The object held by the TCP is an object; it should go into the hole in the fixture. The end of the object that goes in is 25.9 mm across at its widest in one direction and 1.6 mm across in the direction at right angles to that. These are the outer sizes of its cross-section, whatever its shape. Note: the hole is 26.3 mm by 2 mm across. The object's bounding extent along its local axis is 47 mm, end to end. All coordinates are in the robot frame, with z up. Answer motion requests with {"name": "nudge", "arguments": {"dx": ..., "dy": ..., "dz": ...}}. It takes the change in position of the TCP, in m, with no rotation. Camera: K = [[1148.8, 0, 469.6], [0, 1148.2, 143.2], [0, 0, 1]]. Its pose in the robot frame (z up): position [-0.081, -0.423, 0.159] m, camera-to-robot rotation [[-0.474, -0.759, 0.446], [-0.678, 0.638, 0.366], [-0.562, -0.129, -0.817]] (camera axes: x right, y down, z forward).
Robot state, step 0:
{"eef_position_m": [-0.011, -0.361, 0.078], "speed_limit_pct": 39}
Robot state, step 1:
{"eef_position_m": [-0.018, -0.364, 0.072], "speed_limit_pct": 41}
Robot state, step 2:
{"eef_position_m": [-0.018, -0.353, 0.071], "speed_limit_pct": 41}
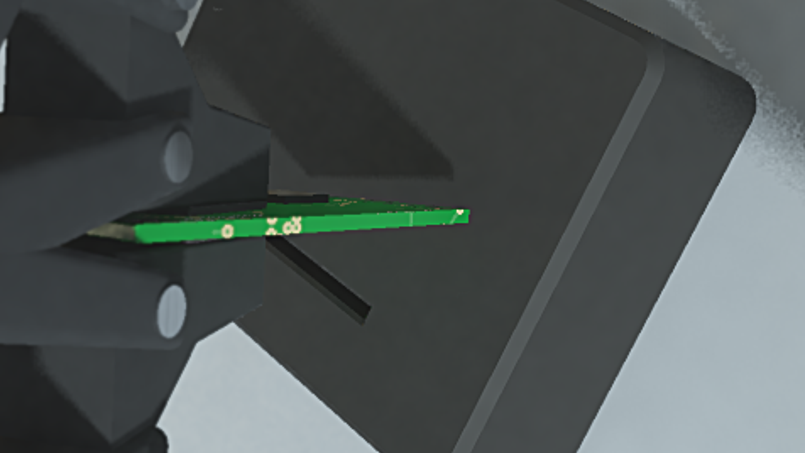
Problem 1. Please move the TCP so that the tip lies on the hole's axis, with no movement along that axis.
{"name": "nudge", "arguments": {"dx": 0.005, "dy": 0.019, "dz": 0.000}}
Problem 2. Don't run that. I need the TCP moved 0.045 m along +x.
{"name": "nudge", "arguments": {"dx": 0.045, "dy": 0.000, "dz": 0.000}}
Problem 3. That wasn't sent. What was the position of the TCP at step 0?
[-0.011, -0.361, 0.078]
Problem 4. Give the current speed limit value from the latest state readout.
41%
